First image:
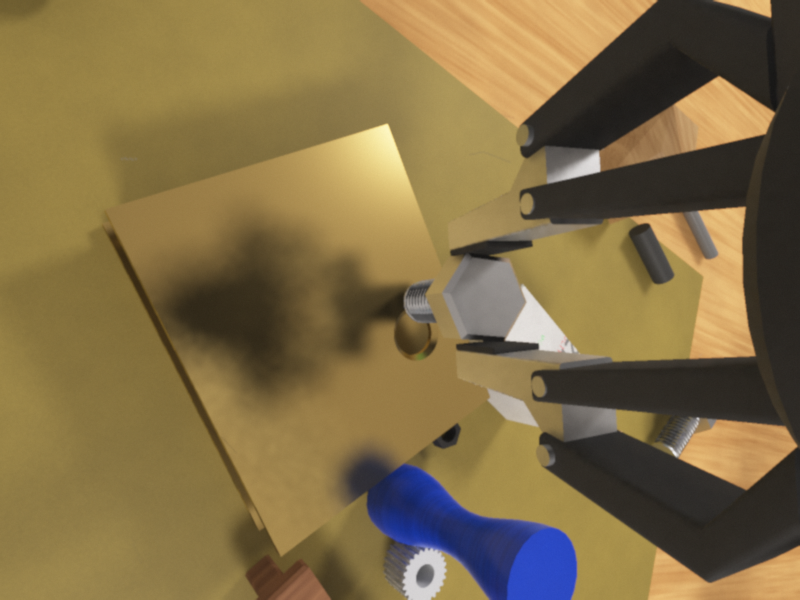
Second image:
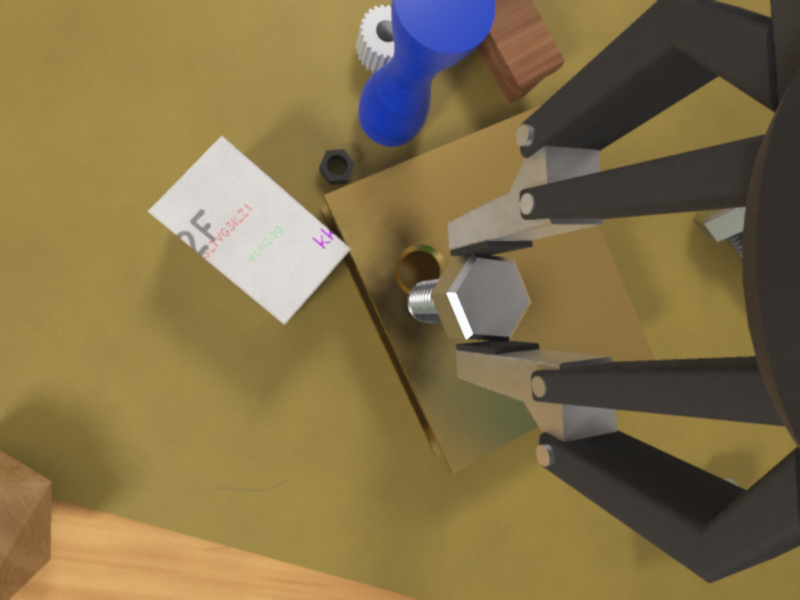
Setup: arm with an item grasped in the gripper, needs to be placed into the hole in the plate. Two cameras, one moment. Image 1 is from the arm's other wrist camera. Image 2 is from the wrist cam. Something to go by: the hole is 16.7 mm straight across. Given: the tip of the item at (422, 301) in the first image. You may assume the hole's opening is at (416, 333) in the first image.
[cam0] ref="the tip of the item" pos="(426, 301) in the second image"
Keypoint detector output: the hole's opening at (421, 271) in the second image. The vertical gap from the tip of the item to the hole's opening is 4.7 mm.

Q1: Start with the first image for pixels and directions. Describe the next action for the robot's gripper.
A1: Swing the item's back end 10.3° away from the viewer, pivoting on its tip. Move the item 11.9 mm toward the bottom of the picture and 0.6 mm away from the viewer. Then guide it straight in.
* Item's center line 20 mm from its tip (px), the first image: (447, 300)
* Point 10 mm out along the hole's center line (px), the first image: (432, 334)
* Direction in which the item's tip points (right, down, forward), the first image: [-0.38, 0.03, 0.93]
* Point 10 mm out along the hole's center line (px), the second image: (428, 268)
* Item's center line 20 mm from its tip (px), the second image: (451, 300)
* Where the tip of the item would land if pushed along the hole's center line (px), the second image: (423, 302)
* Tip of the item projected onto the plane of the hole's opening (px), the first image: (415, 302)
